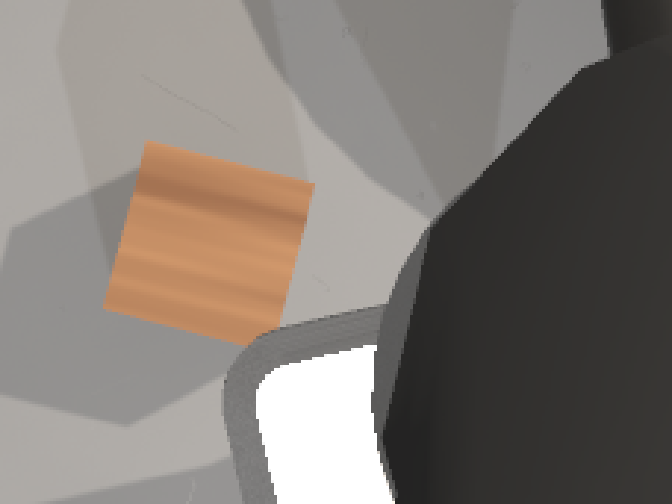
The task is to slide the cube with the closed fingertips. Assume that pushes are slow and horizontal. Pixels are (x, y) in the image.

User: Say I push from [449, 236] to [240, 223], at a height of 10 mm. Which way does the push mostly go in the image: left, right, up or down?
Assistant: left

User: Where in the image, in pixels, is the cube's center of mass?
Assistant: [212, 249]

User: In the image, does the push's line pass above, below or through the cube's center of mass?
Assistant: Above it

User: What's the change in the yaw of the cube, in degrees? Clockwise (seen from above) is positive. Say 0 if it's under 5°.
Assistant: -34
